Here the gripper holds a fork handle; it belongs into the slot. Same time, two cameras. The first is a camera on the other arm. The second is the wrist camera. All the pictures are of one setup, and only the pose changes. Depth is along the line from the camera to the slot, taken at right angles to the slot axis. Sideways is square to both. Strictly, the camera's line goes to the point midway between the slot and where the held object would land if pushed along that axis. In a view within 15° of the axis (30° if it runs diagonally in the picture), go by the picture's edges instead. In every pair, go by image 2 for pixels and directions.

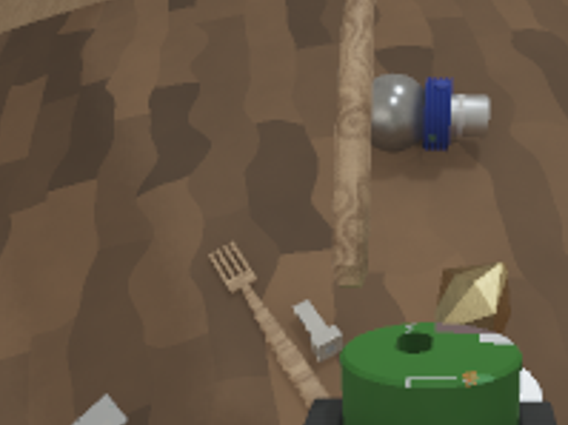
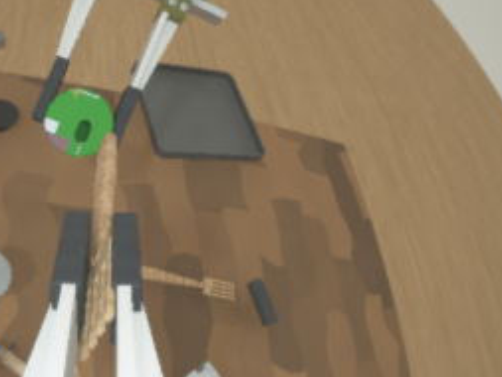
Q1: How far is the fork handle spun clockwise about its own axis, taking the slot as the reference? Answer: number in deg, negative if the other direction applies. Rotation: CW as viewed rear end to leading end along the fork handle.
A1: +2

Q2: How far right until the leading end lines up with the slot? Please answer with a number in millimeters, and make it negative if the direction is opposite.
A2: -13.3

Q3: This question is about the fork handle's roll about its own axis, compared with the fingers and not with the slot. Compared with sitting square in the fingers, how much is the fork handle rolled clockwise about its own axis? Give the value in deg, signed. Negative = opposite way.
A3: +24

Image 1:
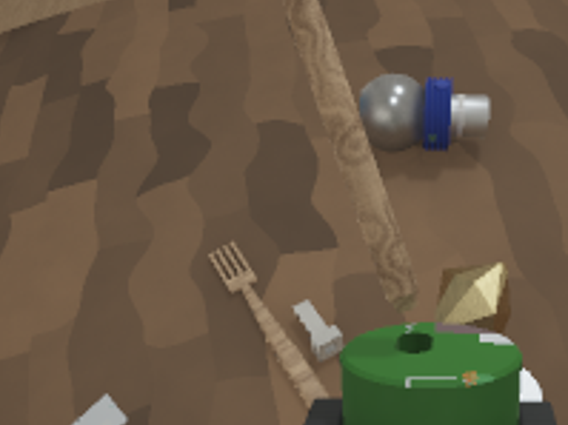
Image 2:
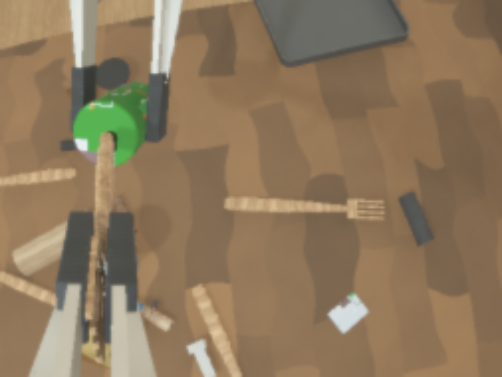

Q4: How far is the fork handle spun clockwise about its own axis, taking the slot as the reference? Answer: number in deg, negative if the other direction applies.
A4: -9

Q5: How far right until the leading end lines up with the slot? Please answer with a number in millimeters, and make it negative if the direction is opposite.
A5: -1.5

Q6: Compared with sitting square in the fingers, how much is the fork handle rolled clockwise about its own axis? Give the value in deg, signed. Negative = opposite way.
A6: -9

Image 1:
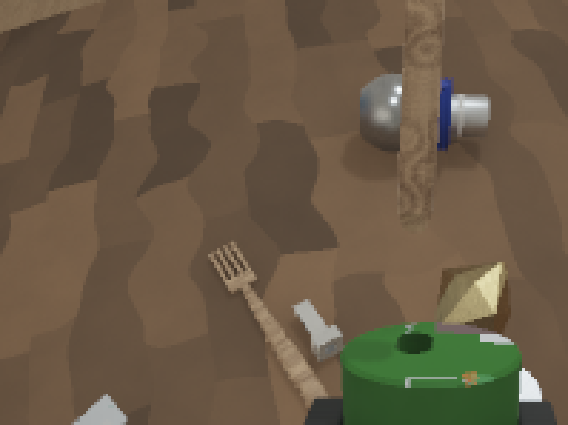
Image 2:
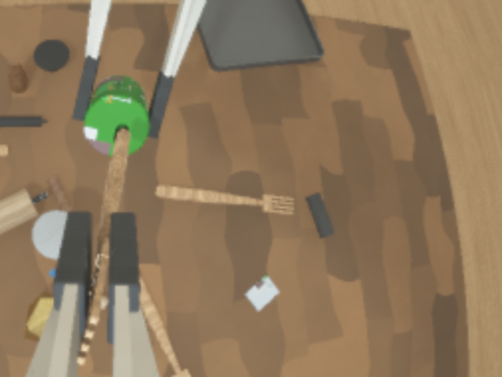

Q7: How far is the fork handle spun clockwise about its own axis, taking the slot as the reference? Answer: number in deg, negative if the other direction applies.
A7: +1

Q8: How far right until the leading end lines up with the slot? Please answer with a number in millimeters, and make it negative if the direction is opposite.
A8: -1.0

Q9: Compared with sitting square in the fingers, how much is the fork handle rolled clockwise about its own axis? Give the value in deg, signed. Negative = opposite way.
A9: +13

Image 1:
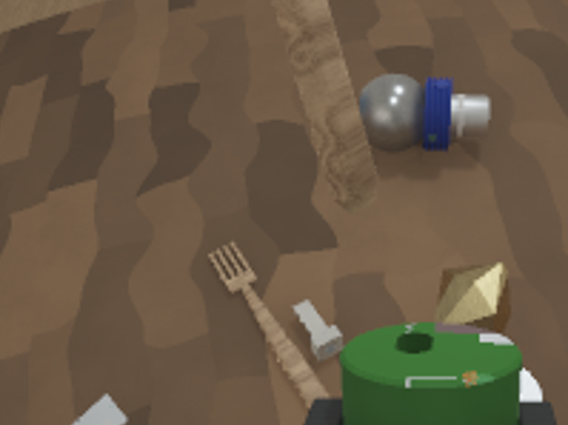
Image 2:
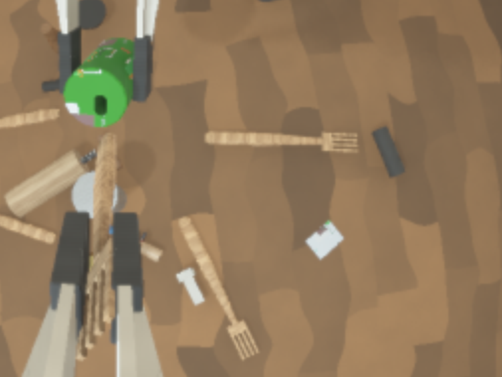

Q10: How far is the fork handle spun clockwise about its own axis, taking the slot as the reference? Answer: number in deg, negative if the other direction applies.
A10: +27

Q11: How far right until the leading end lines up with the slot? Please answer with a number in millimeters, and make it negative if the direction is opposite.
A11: -14.3

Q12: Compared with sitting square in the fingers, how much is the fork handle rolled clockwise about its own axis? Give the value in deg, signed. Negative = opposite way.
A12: +27
